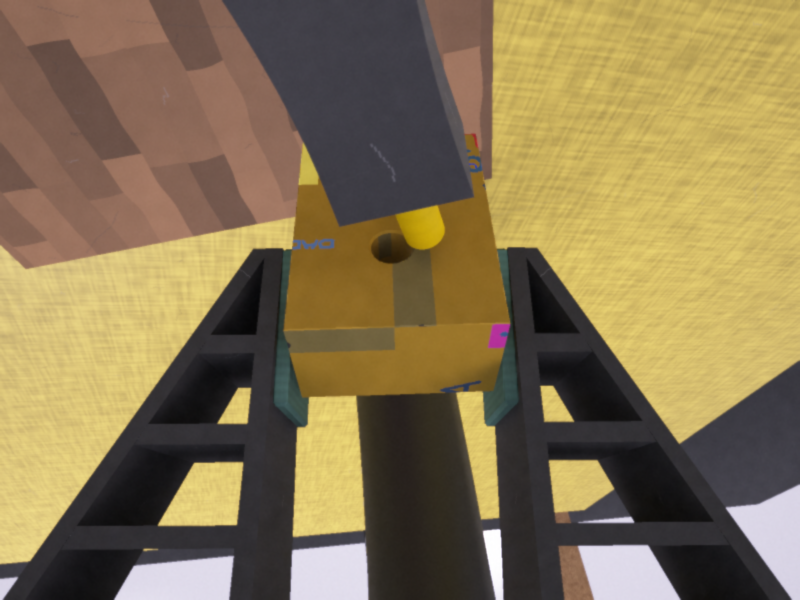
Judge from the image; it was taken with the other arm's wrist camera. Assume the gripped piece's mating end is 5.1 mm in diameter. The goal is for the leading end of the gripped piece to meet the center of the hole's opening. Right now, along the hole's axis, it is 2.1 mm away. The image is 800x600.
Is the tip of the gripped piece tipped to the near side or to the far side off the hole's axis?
far side

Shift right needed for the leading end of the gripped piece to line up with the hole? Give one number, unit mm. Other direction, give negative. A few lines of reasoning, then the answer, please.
Tip at x=425, y=233, hole at x=391, y=246
Gap along the axis ≈ 2.1 mm
Pushed straight in, it lands at x=424, y=245
Its miss has a component of 33.1 px right
Scale that way ≈ 7.82 px/mm
Offset = 33.1 / 7.82 = 4.2 mm
So: -4.2

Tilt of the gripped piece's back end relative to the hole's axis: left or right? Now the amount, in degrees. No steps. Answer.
left, 15°

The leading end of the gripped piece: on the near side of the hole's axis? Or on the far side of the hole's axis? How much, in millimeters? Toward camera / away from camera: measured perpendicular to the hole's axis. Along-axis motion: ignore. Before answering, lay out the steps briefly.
Tip at x=425, y=233, hole at x=391, y=246
Gap along the axis ≈ 2.1 mm
Pushed straight in, it lands at x=424, y=245
Its miss has a component of 1.2 px to the far side
Scale that way ≈ 5.75 px/mm
Offset = 1.2 / 5.75 = 0.2 mm
So: far side, 0.2 mm

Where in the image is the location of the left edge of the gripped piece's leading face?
x=405, y=237

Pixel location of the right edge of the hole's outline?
x=412, y=246

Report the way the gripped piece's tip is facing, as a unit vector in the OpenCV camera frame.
[0.27, 0.53, 0.80]

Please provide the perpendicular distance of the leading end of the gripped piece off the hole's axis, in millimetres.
4.2 mm
